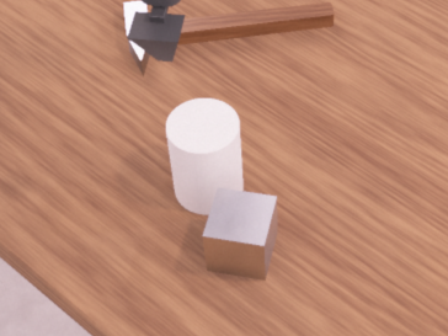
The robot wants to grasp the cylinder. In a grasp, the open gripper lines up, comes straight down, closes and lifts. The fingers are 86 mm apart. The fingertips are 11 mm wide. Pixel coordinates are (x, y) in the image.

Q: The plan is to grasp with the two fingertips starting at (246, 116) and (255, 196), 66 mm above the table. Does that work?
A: No
